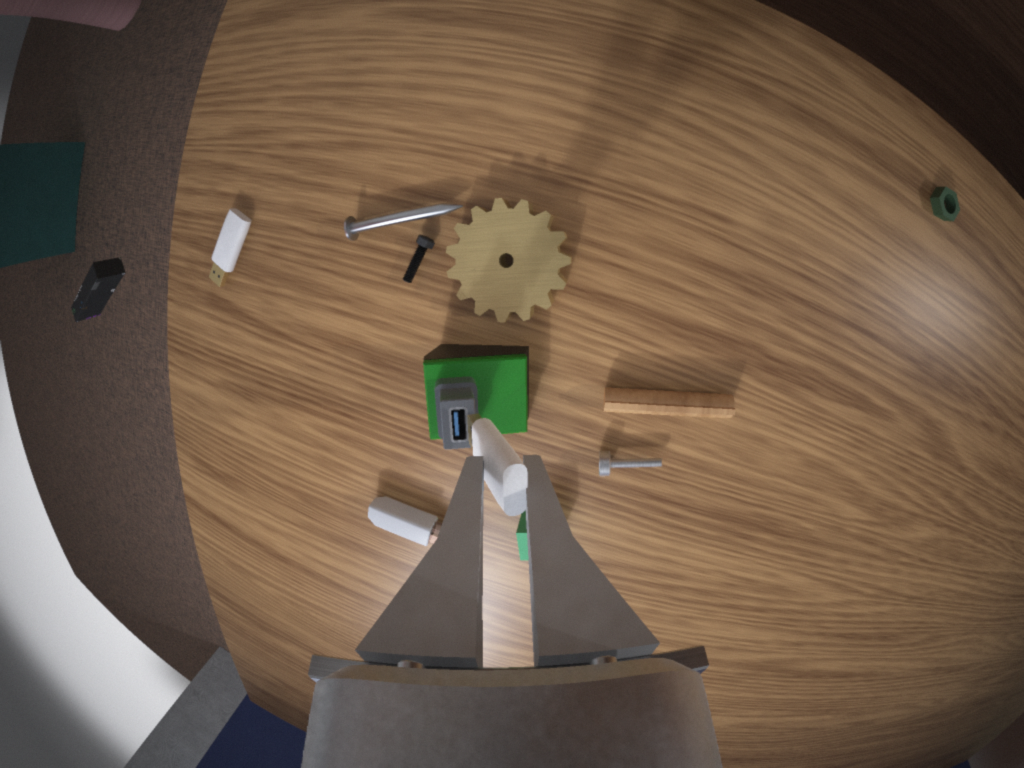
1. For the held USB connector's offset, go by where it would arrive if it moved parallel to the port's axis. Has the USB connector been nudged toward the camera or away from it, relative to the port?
Away from it
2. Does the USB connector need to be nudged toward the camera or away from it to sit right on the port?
Toward it
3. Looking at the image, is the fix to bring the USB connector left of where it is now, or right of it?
The fix is to bring it left.
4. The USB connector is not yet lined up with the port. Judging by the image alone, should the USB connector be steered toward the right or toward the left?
Toward the left
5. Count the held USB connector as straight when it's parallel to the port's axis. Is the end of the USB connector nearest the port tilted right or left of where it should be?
left
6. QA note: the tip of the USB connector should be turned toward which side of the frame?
Right
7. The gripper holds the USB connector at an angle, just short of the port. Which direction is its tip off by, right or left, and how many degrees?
Left, 10 degrees
